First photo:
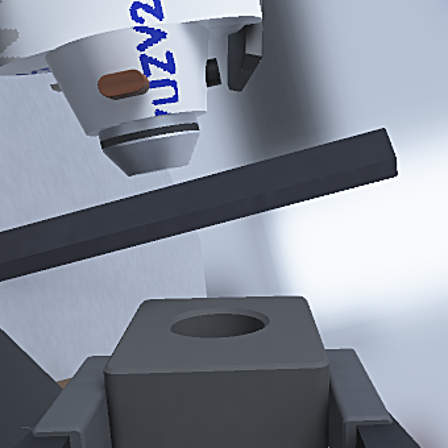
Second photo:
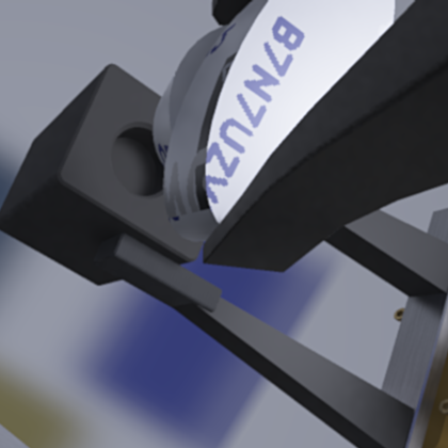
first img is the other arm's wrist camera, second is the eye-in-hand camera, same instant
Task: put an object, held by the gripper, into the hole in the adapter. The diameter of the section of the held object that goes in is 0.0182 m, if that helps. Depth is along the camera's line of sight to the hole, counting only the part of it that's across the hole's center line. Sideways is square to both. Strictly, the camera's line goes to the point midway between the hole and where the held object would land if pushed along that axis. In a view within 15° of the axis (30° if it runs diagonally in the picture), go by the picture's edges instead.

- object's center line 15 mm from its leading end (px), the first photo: [138, 85]

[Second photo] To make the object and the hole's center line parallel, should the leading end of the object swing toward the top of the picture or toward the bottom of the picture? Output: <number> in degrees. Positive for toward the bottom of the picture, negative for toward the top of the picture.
2.6

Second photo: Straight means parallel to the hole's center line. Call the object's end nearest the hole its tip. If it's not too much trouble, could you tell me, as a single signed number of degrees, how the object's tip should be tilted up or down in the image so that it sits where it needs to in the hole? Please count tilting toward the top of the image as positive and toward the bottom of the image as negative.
-2.6°

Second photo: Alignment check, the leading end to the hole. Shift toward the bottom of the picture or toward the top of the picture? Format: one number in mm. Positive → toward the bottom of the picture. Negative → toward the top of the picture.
-1

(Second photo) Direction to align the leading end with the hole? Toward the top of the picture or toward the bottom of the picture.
up
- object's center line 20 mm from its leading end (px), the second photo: [242, 114]
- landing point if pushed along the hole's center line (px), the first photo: [169, 316]
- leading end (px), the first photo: [158, 170]
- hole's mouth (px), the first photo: [217, 321]

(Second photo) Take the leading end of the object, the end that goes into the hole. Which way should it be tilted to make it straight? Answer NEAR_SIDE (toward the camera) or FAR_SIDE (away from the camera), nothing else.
NEAR_SIDE
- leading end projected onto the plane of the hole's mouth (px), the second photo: [115, 182]
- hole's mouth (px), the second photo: [144, 160]
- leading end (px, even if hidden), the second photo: [184, 142]

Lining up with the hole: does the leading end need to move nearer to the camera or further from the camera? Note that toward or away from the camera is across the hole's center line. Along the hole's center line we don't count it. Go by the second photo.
further

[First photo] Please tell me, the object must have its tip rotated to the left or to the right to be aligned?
To the left.

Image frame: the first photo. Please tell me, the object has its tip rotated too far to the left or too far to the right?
Too far to the right.
